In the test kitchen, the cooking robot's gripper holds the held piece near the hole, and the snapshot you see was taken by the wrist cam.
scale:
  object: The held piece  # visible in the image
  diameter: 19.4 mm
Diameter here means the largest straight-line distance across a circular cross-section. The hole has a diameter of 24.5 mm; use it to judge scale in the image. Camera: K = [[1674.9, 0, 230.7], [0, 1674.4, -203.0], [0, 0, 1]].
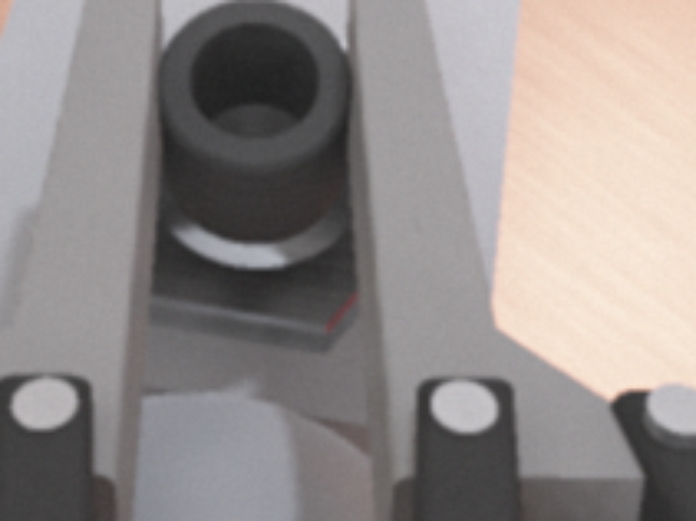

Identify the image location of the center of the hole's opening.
(258, 162)
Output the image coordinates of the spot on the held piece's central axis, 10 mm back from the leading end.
(254, 114)
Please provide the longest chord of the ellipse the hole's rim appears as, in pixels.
227
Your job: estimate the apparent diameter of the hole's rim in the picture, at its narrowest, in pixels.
199
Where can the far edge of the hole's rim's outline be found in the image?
(258, 67)
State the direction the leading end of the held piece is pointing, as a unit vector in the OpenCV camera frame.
[0.01, 0.62, 0.78]
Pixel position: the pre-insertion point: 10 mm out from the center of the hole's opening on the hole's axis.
(258, 111)
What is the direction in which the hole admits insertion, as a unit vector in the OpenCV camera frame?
[0.01, 0.68, 0.73]
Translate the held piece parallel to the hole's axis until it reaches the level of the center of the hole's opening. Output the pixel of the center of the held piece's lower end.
(254, 171)
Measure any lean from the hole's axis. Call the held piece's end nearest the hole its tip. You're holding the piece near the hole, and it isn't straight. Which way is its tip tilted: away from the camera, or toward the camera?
away
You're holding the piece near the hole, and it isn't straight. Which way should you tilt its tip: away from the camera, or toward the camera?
toward
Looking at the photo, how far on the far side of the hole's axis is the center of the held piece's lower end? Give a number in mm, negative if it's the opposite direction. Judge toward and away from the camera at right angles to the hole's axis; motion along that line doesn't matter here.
-1
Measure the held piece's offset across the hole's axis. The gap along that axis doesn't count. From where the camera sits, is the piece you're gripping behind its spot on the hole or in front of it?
In front
